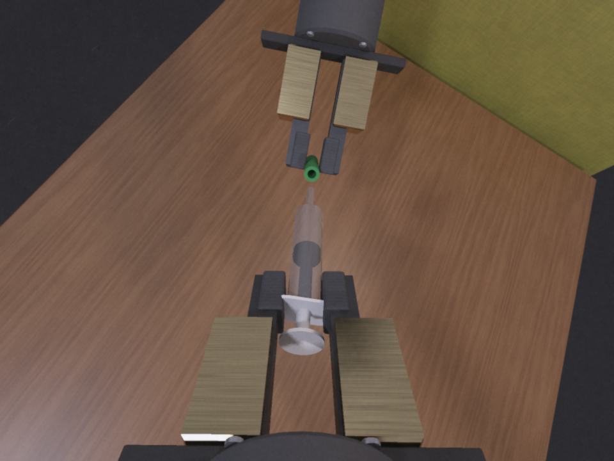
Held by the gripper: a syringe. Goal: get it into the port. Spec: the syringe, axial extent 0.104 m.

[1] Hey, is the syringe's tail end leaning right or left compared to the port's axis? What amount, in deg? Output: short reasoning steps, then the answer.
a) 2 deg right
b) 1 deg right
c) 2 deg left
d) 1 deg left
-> Leading end at (310,189)
50 mm back along its center line: (307,247)
If it were straight, that would be at (311,216)
The difference has a component of 3.5 px left
At about 1.99 px/mm, that's 3.5 / 1.99 = 1.8 mm
Its tail end leans asin(1.8 / 50) = 2° that way, so its leading end points right
=> c
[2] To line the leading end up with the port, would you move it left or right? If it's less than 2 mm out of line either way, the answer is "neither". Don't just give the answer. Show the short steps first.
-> Leading end at (310,189), port at (311,174)
Gap along the axis ≈ 23.4 mm
Pushed straight in, it lands at (310,180)
Its miss has a component of 1.0 px left
Scale that way ≈ 1.48 px/mm
Offset = 1.0 / 1.48 = 0.7 mm
=> neither
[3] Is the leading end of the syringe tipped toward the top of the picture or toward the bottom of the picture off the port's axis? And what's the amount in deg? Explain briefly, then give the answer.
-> Leading end at (310,189)
50 mm back along its center line: (307,247)
If it were straight, that would be at (311,216)
The difference has a component of 34.4 px toward the bottom of the picture
At about 1.85 px/mm, that's 34.4 / 1.85 = 18.6 mm
Its tail end leans asin(18.6 / 50) = 22° that way, so its leading end points toward the top of the picture
=> 22 deg up
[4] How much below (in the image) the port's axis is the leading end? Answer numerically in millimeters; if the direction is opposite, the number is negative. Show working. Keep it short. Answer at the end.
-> Leading end at (310,189), port at (311,174)
Gap along the axis ≈ 23.4 mm
Pushed straight in, it lands at (310,180)
Its miss has a component of 6.8 px toward the bottom of the picture
Scale that way ≈ 1.46 px/mm
Offset = 6.8 / 1.46 = 4.7 mm
=> 4.7
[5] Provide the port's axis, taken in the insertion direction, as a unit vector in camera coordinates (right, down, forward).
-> [0.02, -0.35, 0.94]
